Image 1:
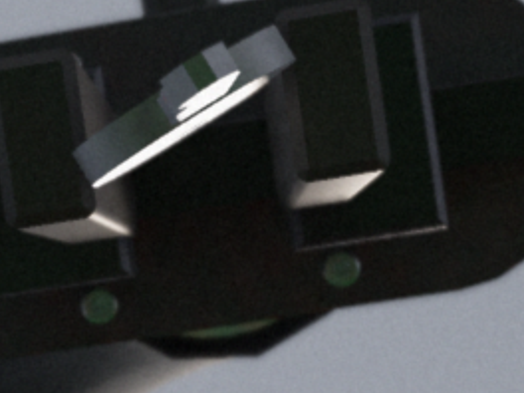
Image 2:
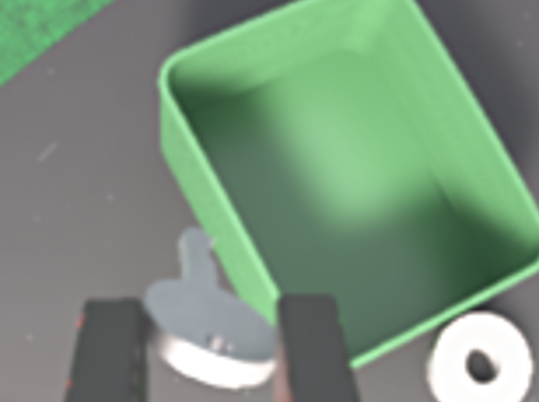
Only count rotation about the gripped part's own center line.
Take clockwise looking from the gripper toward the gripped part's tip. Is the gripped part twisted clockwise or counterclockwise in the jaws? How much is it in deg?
23° clockwise
